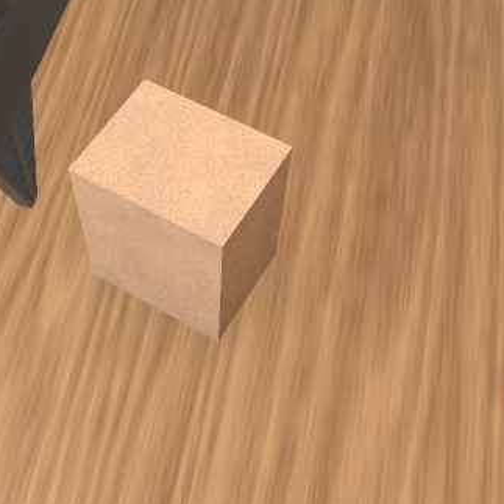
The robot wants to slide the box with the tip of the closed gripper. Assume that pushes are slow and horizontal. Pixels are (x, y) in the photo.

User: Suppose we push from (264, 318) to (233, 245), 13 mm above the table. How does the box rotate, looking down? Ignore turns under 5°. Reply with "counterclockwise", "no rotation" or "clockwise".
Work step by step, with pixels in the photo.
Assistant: In the photo, it goes mostly up.
The center of mass is at (183, 216). Projected to the push's height, it's at (184, 252).
The push's line passes right of the center of mass.
Pushing up, right of the center of mass, turns it counterclockwise.
Answer: counterclockwise
